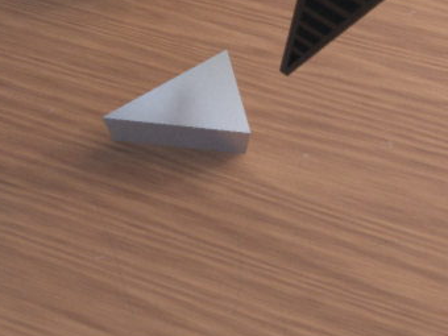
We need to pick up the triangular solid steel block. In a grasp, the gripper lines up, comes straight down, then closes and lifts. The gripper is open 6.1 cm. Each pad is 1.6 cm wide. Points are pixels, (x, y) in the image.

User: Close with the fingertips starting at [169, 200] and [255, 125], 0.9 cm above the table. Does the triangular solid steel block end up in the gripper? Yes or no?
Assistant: No
